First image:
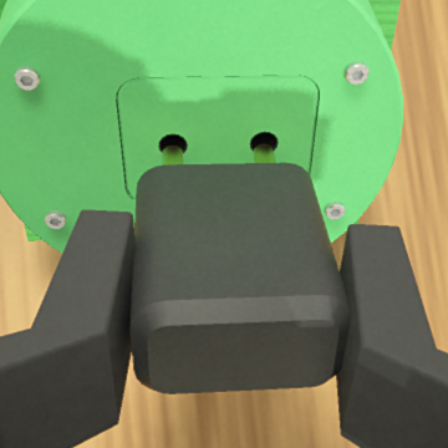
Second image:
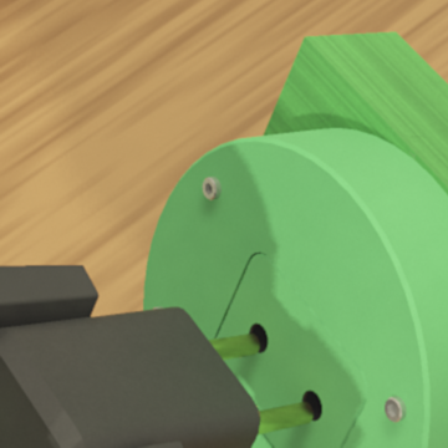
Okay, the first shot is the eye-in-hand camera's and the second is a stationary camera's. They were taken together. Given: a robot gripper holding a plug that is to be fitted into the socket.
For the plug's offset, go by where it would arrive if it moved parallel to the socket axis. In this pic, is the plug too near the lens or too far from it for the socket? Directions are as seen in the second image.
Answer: Too far
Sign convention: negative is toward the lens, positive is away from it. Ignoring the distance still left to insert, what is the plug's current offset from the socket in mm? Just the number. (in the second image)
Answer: 1.5
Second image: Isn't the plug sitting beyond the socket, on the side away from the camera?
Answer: Yes
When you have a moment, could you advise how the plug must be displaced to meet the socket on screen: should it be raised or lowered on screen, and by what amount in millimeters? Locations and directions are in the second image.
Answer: Raised, 0.9 mm
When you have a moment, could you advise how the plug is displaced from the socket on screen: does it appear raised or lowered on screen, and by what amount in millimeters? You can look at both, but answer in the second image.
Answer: Lowered, 0.9 mm
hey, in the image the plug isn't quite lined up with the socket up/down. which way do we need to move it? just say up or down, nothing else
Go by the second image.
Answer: up
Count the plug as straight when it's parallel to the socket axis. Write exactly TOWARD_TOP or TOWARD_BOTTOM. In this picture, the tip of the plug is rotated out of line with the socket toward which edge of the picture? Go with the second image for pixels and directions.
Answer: TOWARD_BOTTOM
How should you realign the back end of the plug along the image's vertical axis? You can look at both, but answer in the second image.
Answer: Tilt it down
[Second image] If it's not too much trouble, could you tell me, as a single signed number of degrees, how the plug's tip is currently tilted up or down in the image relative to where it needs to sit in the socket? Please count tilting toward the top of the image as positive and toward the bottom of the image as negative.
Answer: -4°
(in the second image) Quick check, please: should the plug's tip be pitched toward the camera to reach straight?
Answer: Yes
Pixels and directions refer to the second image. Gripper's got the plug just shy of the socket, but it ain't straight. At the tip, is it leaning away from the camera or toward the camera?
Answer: Away
